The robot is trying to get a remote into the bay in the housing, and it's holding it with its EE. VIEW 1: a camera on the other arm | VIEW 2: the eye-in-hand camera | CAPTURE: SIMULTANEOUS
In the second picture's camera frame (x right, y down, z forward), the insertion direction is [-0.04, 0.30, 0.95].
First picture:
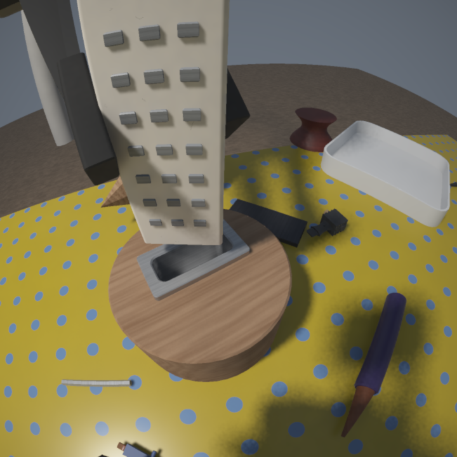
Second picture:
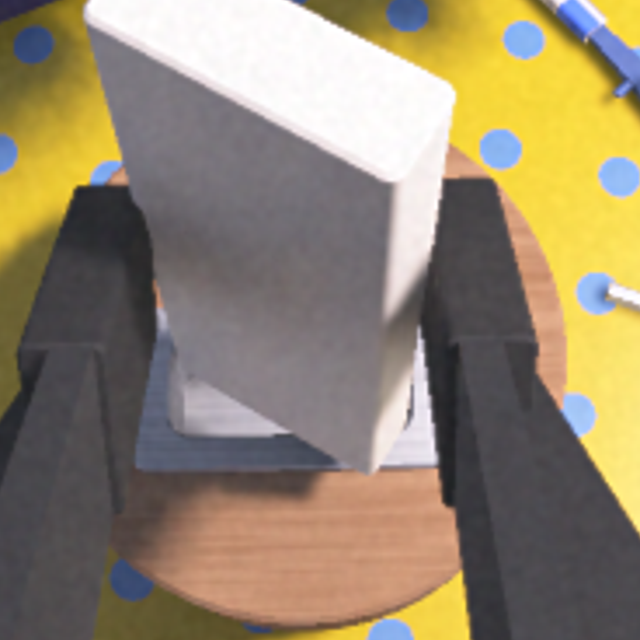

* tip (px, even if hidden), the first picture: [183, 234]
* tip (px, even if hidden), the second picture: [291, 392]
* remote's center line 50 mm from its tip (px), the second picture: [281, 270]
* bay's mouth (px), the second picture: [288, 386]
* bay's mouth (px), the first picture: [191, 253]

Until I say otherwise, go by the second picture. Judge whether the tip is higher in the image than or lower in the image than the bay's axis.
lower

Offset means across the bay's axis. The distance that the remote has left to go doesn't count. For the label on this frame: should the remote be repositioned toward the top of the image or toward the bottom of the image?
Top

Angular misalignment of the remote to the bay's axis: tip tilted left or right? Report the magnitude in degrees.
0 degrees

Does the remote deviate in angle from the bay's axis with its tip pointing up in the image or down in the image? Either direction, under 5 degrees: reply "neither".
down
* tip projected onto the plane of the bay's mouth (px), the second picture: [294, 405]
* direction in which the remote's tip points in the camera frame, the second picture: [-0.04, 0.43, 0.90]

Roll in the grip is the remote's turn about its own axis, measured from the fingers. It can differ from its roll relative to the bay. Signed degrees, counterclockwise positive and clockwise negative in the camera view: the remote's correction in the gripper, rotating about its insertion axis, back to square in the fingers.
32°

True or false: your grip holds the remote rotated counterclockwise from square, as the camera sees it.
False
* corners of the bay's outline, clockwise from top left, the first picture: [149, 259], [218, 227], [234, 246], [161, 283]
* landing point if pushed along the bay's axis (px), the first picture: [187, 250]
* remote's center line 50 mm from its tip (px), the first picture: [169, 146]

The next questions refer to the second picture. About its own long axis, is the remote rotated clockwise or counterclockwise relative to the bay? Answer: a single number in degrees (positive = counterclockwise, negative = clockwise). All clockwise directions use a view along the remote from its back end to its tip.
-32

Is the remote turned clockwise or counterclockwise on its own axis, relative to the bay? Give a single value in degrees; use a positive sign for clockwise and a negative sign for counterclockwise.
+32
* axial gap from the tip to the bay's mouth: 11.7 mm

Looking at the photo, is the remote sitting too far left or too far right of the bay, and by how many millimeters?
Too far right, 1.0 mm

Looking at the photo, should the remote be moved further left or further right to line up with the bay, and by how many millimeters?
Further left, 1.0 mm
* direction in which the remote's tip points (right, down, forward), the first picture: [-0.03, 0.61, 0.80]

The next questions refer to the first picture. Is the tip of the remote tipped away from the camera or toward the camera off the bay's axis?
away

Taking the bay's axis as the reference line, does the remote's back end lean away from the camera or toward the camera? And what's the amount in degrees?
toward, 7 degrees

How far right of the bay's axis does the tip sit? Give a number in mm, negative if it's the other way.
-1.8
